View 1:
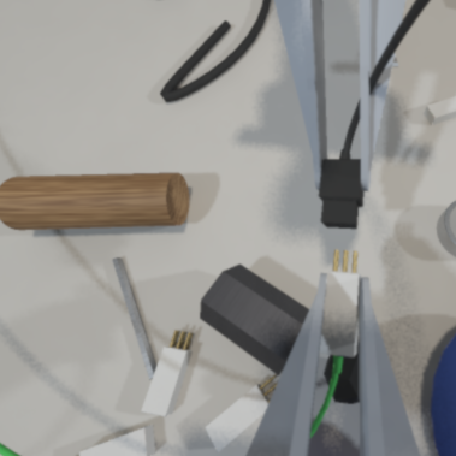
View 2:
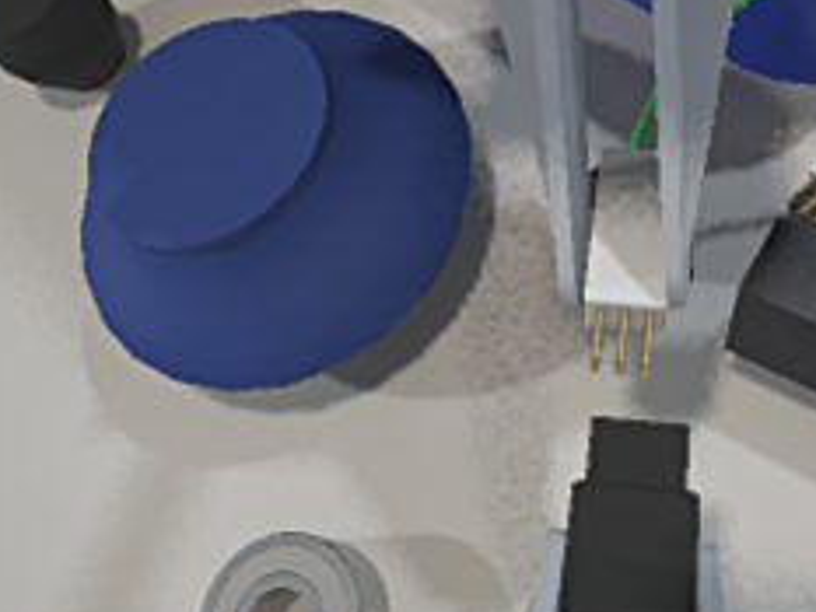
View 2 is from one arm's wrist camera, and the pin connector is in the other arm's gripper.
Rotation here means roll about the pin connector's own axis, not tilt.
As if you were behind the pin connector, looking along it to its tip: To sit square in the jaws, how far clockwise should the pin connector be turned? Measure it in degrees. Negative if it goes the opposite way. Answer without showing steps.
11

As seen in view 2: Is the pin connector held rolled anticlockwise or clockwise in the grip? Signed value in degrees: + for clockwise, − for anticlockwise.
11

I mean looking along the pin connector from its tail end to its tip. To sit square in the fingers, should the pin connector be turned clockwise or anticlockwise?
clockwise
